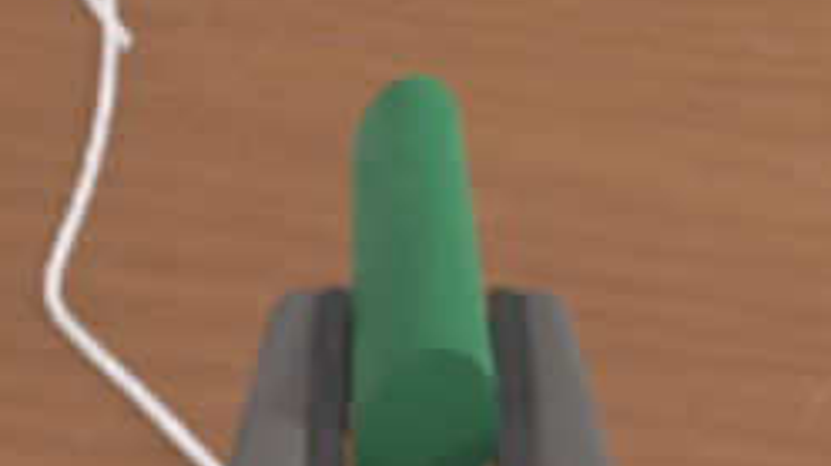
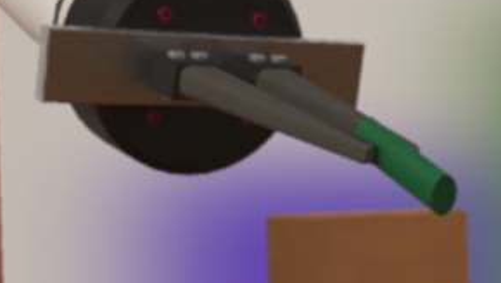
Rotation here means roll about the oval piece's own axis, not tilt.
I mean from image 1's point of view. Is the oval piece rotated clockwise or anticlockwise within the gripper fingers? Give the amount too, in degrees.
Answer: 15° clockwise

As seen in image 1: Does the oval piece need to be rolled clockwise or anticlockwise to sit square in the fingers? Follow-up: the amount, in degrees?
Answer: 15° anticlockwise

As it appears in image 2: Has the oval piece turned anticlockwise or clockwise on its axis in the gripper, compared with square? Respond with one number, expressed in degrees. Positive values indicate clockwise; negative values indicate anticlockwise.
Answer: -15
